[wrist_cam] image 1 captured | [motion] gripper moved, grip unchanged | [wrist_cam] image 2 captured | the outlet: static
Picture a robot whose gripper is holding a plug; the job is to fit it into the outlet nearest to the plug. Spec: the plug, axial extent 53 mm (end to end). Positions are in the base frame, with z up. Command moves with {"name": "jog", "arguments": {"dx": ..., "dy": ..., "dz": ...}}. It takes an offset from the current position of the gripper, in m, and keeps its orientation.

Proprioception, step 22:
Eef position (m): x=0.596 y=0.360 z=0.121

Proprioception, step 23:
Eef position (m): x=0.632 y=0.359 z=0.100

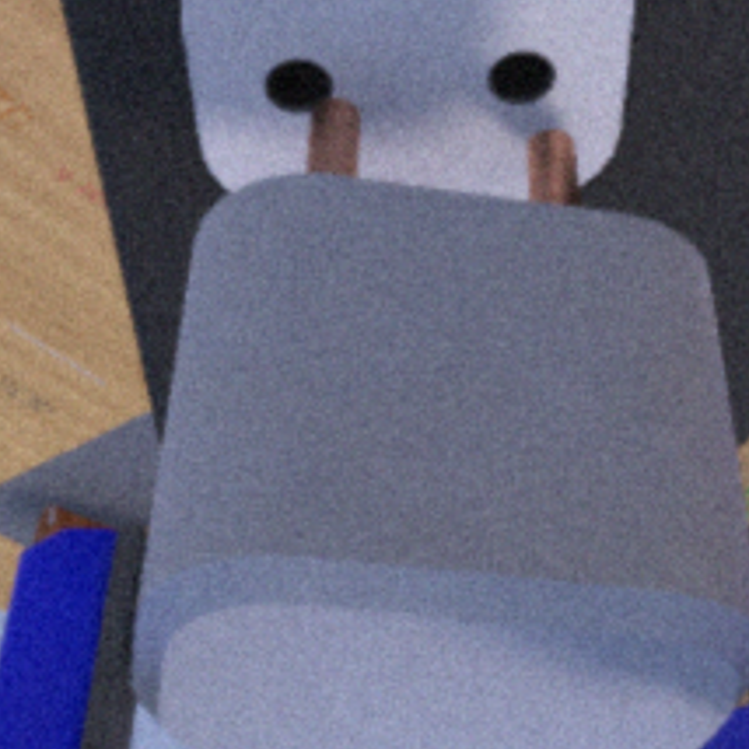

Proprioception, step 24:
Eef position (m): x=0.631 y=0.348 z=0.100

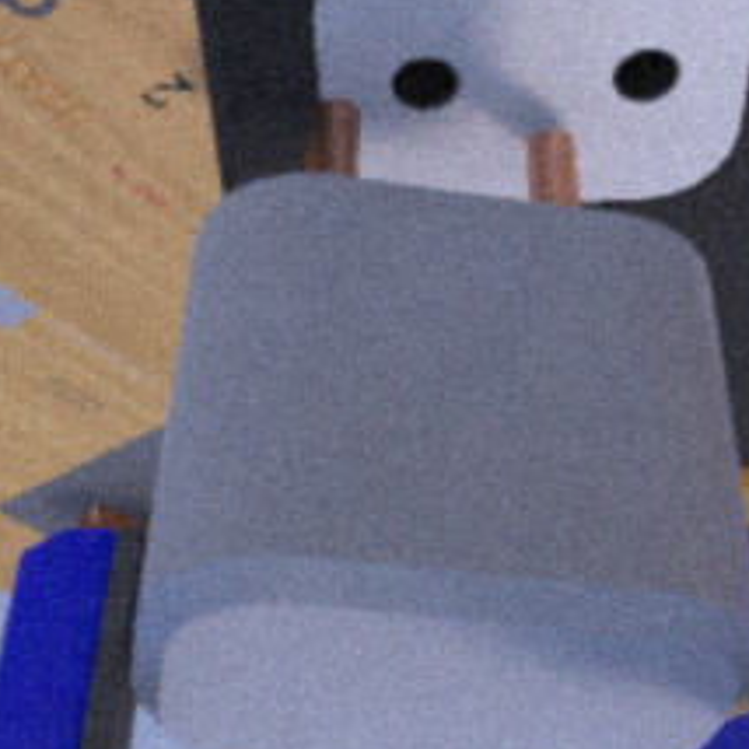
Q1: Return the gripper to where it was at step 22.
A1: {"name": "jog", "arguments": {"dx": -0.035, "dy": 0.012, "dz": 0.021}}
